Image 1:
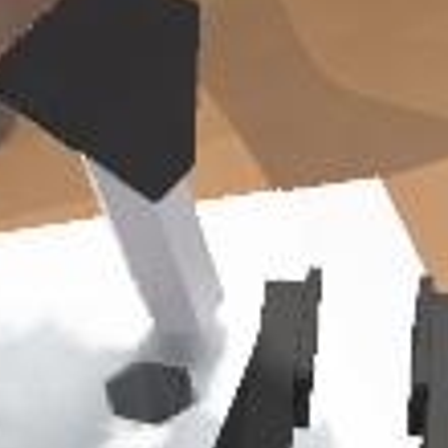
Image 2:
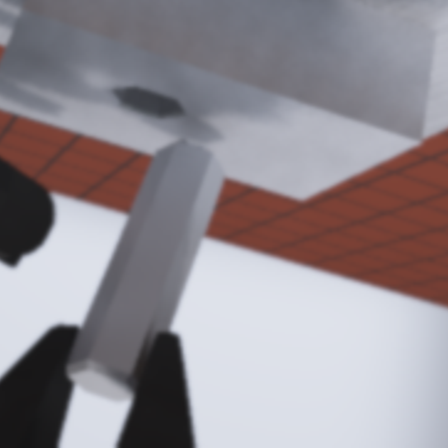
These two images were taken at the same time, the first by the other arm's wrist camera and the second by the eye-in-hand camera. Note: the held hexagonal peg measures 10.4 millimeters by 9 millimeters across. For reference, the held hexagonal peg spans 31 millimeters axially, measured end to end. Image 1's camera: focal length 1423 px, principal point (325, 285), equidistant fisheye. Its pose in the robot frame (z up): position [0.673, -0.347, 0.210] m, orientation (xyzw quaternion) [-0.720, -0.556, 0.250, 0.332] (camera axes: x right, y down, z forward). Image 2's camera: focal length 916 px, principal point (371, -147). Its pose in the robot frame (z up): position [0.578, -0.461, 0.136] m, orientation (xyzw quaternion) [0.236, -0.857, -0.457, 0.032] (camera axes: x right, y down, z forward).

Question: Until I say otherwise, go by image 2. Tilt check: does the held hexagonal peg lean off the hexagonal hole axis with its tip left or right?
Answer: right
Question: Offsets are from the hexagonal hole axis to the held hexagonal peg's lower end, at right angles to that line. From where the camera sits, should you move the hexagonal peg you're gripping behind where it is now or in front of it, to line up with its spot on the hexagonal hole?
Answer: In front
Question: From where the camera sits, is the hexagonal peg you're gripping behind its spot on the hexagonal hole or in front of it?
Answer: Behind
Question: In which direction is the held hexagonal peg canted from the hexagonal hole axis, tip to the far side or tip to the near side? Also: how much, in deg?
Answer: far side, 13.3 degrees
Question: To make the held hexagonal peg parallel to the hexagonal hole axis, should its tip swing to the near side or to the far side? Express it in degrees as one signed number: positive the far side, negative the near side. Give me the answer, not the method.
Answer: -13.3
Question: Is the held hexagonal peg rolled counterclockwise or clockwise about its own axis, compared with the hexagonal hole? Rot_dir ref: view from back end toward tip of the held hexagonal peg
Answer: counterclockwise
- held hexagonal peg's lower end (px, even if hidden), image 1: (185, 304)
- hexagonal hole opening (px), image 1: (151, 389)
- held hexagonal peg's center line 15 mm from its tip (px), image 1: (153, 222)
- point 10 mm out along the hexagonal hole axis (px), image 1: (144, 325)
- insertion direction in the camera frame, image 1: [-0.01, 0.76, 0.65]
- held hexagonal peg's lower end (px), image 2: (192, 157)
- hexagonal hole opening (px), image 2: (146, 103)
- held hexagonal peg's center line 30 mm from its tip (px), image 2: (105, 381)
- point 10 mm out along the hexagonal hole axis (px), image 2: (123, 176)
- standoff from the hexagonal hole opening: 0.0035 m
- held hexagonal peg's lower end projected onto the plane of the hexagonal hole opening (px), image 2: (199, 133)
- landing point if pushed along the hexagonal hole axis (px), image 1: (186, 326)
